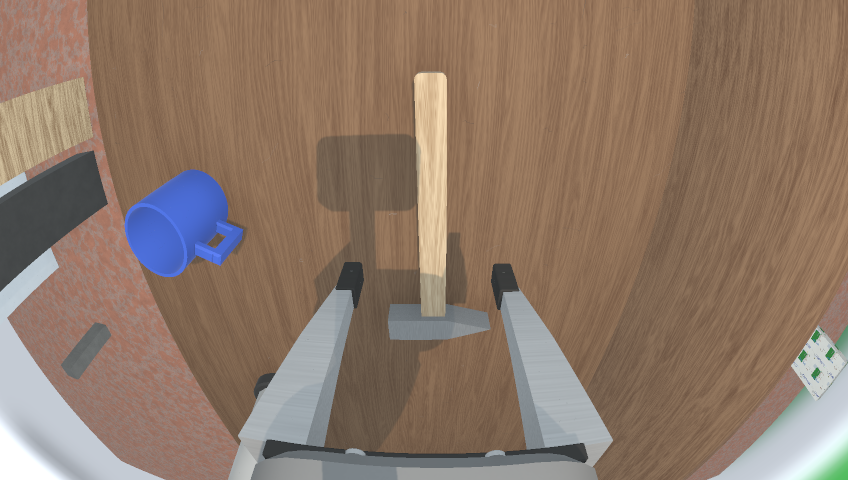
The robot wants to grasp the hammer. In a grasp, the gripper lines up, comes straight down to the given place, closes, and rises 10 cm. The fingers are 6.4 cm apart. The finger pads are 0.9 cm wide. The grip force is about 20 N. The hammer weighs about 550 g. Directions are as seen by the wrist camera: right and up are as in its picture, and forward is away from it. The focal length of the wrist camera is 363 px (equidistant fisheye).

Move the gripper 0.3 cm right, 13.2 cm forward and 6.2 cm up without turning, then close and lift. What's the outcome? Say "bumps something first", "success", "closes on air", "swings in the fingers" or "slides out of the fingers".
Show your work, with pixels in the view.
Open fingertips: [392, 187] and [466, 188]
Their height above the table: 0.8 cm
Way in: clear.
The fingers overlap it by 1.2 cm from their tips.
Width at the pads: 2.4 cm
Once gripped, the pads press on it head-on.
Weight: about 550 g
Center of mass: [430, 309], 13.2 cm horizontally from the middle of where it's gripped
That's more twist than the pads can resist.
Answer: swings in the fingers
